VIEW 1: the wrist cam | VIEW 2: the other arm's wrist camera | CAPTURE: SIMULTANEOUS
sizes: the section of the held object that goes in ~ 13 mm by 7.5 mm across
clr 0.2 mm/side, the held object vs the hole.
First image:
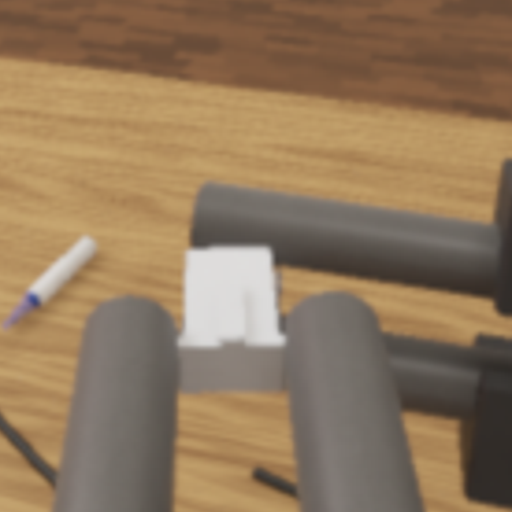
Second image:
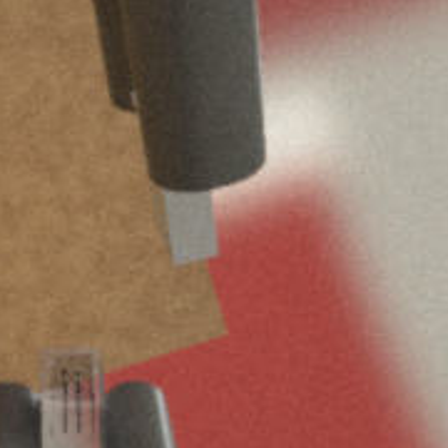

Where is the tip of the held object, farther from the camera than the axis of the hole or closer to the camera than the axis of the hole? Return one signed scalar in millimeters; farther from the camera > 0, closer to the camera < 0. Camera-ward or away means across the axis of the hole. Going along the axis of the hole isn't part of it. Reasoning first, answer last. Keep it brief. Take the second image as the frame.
The second image: tip at [185, 240], hole at [71, 376]
The first image: tip at [228, 268], hole at [231, 314]
Let g be the gap along the axis, d the offset away from the second image's camera, and s the offset to the right in the second image
s ≈ 19.7 mm
In the second image it looks 22.9 mm out along the axis: 0.77 g + 0.64 d - 0.06 s = 22.9
In the first image it looks -1.1 mm across the axis (right is positive): -0.99 d + 0.13 s = -1.1
Solving: g = 28.2 mm, d = 3.7 mm
Answer: 3.7

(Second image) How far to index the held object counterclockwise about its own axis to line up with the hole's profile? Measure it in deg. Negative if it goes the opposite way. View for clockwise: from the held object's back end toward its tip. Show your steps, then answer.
Across its tip, its midline runs from [164, 246] to [206, 235]
Matched to the hole, that would run from [164, 244] to [207, 237]
So it's rolled about 6° counterclockwise
Answer: -6

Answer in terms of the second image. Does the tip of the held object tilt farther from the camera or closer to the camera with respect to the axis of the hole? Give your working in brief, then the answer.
Tip at [185, 240]
10 mm back along its center line: [179, 191]
If it were straight, that would be at [189, 188]
The difference has a component of 2.4 px closer to the camera
At about 2.65 px/mm, that's 2.4 / 2.65 = 0.9 mm
Its back end leans asin(0.9 / 10) = 5° that way, so its tip points farther from the camera
Answer: Farther

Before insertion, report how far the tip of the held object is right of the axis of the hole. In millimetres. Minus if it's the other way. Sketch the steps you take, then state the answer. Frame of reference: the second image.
Tip at [185, 240], hole at [71, 376]
Gap along the axis ≈ 28.2 mm
Pushed straight in, it lands at [176, 369]
Its miss has a component of 104.5 px right
Scale that way ≈ 5.31 px/mm
Offset = 104.5 / 5.31 = 19.7 mm
Answer: 19.7

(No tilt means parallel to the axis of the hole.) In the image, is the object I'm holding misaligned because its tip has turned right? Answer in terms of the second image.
Yes

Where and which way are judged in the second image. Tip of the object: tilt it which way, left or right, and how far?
10° to the left
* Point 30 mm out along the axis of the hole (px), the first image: [225, 388]
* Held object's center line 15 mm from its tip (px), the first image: [230, 322]
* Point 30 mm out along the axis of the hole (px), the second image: [70, 238]
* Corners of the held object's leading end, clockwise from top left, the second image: [155, 226], [196, 216], [218, 256], [174, 267]
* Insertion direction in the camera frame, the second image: [0.02, 0.88, 0.48]
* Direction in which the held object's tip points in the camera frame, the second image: [0.21, 0.82, 0.53]
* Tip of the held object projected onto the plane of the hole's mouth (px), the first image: [233, 213]
